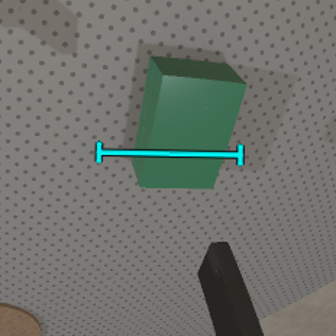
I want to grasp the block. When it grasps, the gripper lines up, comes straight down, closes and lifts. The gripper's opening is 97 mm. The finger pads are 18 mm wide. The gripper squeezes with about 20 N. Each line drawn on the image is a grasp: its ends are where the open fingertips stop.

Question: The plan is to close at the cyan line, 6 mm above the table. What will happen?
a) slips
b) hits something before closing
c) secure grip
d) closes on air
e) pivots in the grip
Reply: c
